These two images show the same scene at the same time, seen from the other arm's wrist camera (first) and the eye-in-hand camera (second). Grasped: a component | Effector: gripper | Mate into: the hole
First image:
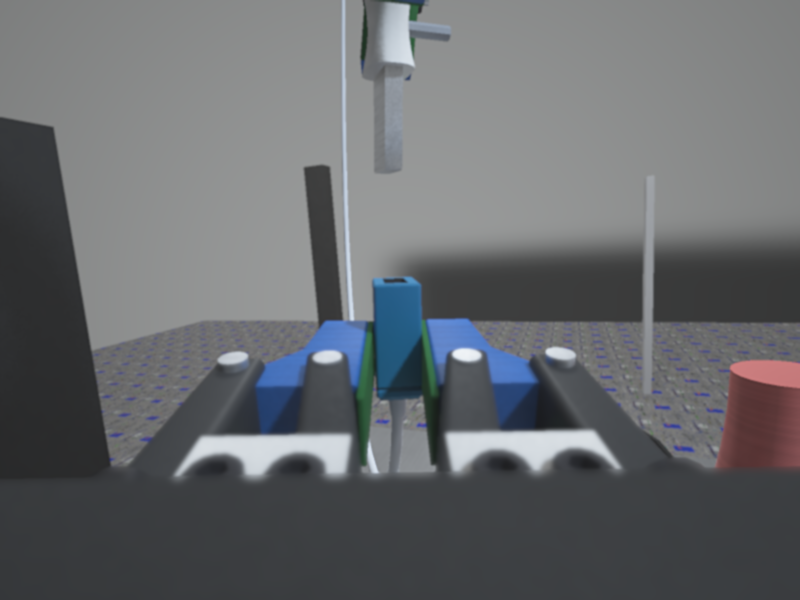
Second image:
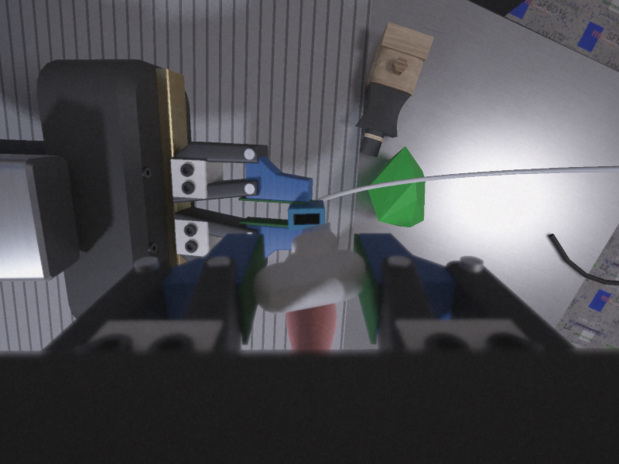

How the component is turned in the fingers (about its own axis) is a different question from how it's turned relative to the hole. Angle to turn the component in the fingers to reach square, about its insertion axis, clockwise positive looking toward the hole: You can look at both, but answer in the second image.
+13.5°
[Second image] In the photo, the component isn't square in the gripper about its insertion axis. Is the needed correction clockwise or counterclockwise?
Clockwise
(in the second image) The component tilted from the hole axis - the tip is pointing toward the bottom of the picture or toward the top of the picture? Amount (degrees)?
1.6° up
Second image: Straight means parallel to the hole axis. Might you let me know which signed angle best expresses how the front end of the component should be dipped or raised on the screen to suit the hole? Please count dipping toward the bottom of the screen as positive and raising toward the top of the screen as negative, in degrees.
+1.6°
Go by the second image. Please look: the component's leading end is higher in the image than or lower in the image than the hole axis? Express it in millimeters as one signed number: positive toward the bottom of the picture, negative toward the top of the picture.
-1
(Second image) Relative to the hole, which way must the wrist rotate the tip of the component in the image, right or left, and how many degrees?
Left, 3.3 degrees
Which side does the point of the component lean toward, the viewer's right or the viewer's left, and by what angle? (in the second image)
The viewer's right, 3.3°
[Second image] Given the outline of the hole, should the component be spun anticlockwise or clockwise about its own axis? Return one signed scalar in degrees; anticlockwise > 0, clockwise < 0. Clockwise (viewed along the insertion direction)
-11.6
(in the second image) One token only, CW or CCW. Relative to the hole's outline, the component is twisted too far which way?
CCW
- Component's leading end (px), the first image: [387, 172]
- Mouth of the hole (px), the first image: [394, 280]
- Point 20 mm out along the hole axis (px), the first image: [392, 184]
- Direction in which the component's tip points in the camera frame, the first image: [-0.01, 0.98, 0.19]
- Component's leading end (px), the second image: [317, 229]
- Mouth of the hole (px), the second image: [306, 219]
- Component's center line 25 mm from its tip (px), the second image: [313, 252]
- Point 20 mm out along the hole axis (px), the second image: [305, 230]
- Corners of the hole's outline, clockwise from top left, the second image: [293, 214], [319, 213], [320, 224], [293, 225]
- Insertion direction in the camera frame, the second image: [0.01, -0.24, 0.97]
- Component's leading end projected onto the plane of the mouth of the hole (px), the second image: [316, 217]
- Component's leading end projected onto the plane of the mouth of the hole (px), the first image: [390, 278]
